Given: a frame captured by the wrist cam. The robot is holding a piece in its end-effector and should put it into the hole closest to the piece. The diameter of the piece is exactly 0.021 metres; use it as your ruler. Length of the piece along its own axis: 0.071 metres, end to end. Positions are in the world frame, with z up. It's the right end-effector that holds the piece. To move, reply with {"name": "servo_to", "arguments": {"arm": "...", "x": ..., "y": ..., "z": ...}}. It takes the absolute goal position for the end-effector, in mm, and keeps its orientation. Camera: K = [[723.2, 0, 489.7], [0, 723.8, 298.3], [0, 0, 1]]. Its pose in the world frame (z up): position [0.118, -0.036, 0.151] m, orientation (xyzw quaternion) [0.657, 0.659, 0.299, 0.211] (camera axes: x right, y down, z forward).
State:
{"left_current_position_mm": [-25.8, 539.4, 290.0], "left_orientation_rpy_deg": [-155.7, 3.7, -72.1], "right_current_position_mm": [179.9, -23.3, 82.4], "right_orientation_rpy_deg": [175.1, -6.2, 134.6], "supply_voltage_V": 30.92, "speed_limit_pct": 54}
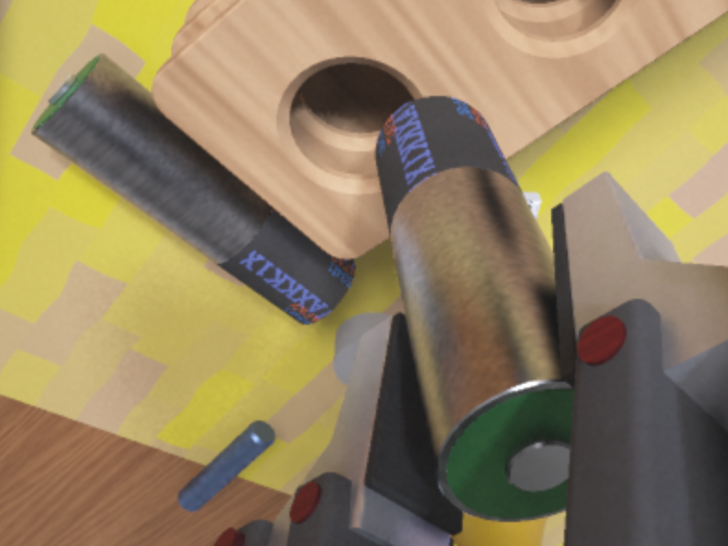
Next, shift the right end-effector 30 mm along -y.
{"name": "servo_to", "arguments": {"arm": "right", "x": 179.9, "y": -53.3, "z": 82.4}}
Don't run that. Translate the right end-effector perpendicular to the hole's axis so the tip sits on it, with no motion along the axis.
{"name": "servo_to", "arguments": {"arm": "right", "x": 179.1, "y": -37.1, "z": 82.4}}
